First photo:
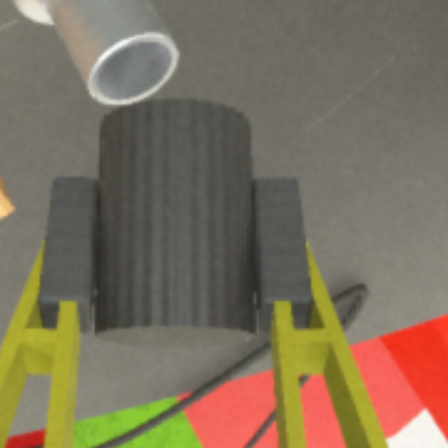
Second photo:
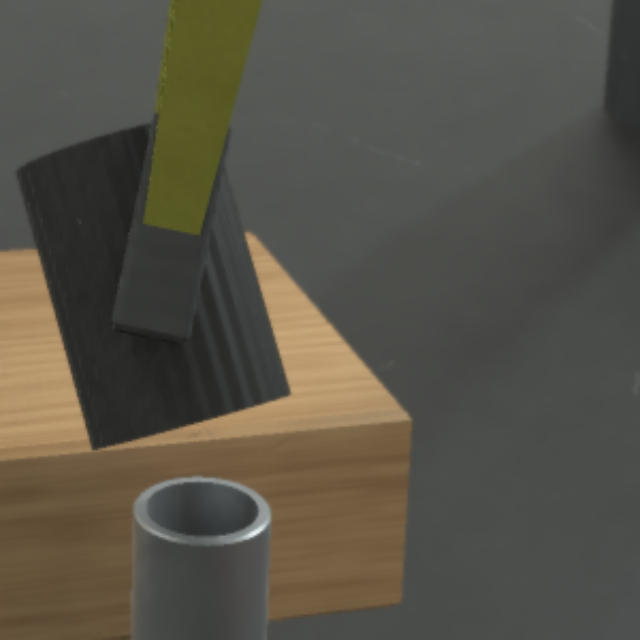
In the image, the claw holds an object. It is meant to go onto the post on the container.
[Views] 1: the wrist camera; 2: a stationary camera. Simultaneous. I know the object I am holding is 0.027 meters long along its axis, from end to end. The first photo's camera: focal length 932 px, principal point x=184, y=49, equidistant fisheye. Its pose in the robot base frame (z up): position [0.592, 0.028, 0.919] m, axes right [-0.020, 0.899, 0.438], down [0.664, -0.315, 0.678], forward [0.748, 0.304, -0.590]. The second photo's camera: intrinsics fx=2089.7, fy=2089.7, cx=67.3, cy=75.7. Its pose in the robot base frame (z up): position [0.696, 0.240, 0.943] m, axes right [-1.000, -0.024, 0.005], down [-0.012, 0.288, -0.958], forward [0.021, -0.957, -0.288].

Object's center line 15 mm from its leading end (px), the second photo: x=148, y=268
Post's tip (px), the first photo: x=135, y=71
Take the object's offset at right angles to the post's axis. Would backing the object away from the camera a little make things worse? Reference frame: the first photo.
Yes
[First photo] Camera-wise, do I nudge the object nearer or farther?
nearer
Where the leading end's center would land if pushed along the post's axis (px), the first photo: x=144, y=74
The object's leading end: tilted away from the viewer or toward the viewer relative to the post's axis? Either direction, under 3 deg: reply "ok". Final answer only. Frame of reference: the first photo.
Toward
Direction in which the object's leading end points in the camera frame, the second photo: [0.27, 0.95, -0.15]
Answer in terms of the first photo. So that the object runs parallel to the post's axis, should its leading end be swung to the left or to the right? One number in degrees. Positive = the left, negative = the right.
+29
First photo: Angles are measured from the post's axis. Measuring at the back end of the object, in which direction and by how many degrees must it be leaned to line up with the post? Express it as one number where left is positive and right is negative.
-29°
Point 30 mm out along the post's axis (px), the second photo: x=209, y=215
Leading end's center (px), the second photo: x=191, y=422
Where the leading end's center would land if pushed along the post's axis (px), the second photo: x=189, y=515
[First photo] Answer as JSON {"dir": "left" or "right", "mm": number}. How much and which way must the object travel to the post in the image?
{"dir": "left", "mm": 0.9}
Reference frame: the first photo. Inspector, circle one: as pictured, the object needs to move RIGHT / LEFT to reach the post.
Left
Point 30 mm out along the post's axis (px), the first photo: x=240, y=249
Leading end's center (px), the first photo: x=175, y=126
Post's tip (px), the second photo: x=202, y=508
